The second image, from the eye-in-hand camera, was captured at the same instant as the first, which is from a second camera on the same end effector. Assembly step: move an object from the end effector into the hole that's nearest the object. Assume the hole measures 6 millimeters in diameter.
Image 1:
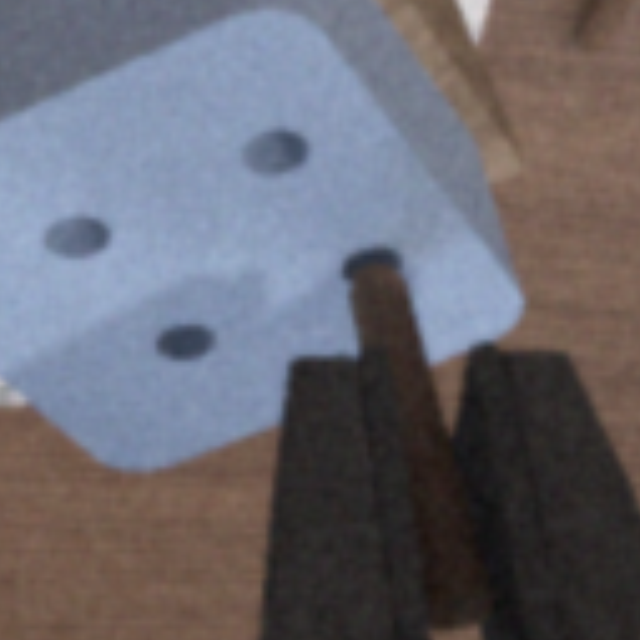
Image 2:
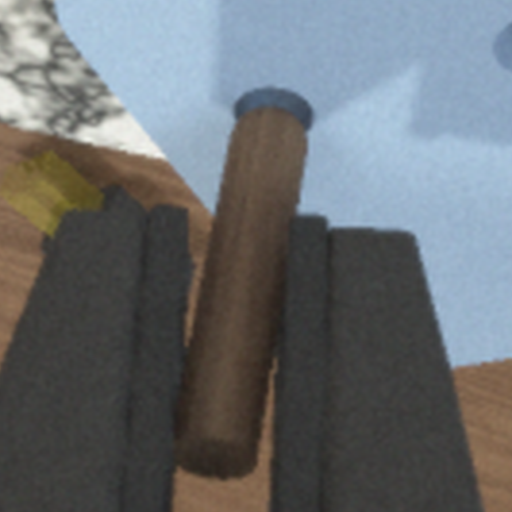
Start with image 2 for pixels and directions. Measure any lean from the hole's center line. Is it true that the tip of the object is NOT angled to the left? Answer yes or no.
yes
